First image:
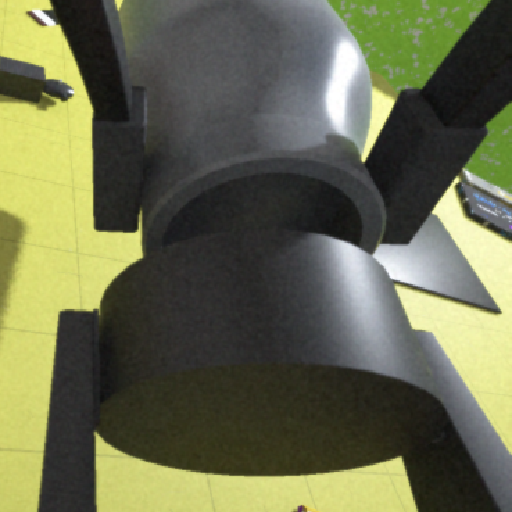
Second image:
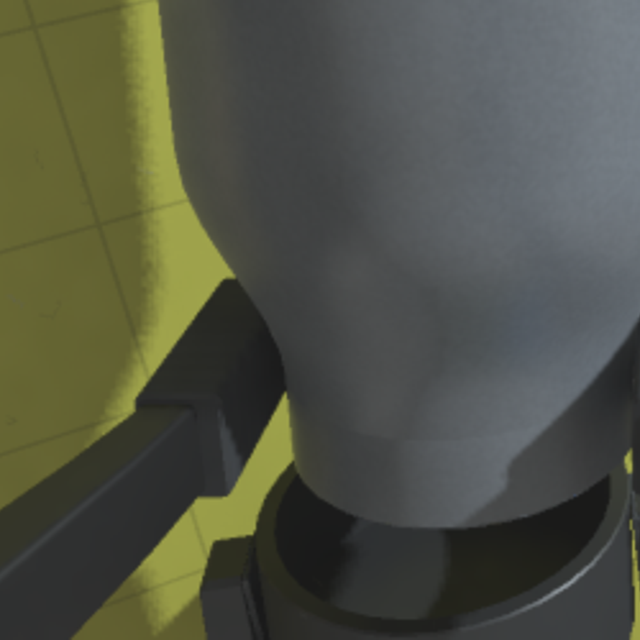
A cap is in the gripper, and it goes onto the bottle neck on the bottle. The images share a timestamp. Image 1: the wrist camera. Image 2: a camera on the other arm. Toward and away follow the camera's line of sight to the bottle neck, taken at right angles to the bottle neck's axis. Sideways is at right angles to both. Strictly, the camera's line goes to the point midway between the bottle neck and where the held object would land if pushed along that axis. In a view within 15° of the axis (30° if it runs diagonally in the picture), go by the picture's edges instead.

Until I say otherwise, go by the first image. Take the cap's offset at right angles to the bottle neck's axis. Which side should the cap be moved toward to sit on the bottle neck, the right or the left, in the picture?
right
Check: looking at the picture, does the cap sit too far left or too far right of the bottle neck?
Too far left
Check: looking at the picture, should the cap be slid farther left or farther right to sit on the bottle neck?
Farther right
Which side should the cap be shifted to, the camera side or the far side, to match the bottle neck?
The camera side, 3.0 mm.
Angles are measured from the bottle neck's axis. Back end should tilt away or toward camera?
toward
